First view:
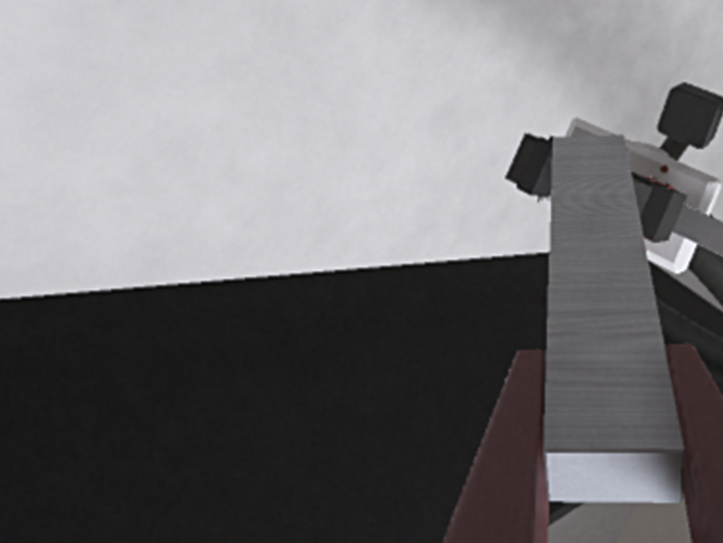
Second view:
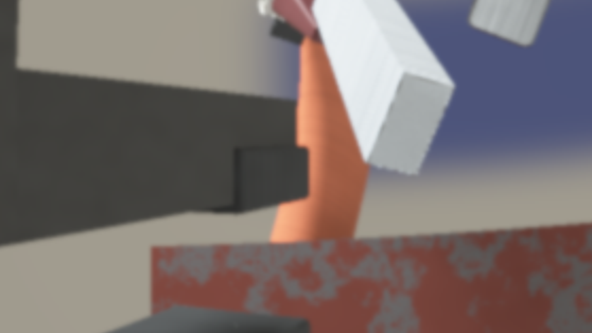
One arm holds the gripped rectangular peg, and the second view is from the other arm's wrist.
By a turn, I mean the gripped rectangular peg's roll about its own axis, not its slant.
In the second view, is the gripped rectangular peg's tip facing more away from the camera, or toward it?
toward
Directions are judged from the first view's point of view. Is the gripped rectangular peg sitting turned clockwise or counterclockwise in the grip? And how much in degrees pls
2.2° clockwise
